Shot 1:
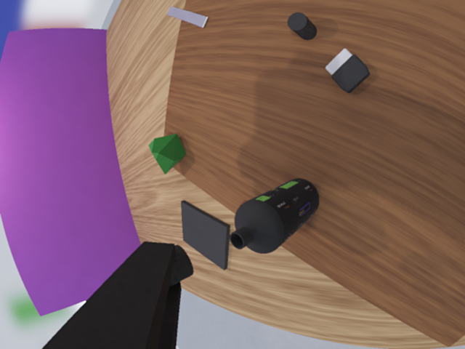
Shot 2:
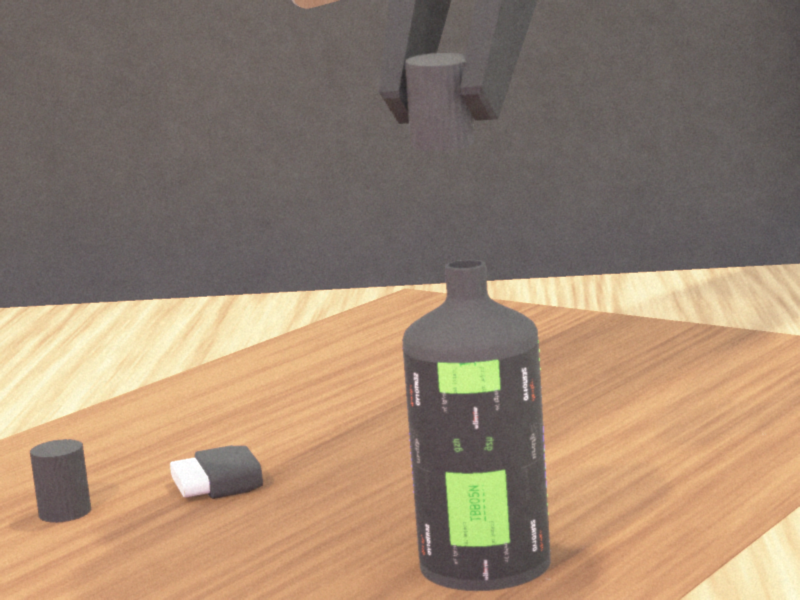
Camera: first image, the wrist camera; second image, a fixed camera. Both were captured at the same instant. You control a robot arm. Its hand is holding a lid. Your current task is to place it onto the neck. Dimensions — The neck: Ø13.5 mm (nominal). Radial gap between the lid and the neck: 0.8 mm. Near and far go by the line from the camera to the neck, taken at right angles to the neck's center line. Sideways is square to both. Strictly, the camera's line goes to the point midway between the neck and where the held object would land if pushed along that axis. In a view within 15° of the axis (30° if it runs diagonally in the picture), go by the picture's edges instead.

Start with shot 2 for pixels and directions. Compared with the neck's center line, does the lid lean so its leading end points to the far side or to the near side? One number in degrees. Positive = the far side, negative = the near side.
6

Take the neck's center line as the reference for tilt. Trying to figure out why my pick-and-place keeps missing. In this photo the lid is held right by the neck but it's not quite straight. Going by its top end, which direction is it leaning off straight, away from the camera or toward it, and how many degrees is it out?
Toward the camera, 6°

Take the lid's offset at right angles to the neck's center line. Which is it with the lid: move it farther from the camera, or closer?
Move it farther from the camera, 4.0 mm.

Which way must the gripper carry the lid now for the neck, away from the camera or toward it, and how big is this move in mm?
Away from the camera, 4.0 mm.

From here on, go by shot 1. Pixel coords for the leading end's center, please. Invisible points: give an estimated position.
[183, 260]

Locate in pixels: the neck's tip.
[236, 240]

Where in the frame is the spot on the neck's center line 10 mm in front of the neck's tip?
[226, 247]

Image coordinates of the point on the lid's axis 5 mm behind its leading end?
[176, 263]

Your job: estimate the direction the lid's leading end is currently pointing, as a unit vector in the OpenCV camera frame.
[0.74, -0.22, 0.63]

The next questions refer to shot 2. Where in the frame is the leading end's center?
[442, 143]

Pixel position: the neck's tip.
[465, 264]

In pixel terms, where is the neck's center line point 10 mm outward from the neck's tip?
[463, 234]

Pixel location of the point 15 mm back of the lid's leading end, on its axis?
[439, 96]

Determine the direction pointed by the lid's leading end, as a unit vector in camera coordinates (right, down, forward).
[0.06, 0.94, 0.34]

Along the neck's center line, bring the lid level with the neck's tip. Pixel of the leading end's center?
[451, 267]

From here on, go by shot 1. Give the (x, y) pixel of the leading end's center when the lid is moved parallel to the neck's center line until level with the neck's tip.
[230, 234]

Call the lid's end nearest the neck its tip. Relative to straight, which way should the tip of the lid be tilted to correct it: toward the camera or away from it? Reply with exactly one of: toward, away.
away

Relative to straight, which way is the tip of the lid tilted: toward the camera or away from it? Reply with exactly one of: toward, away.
toward
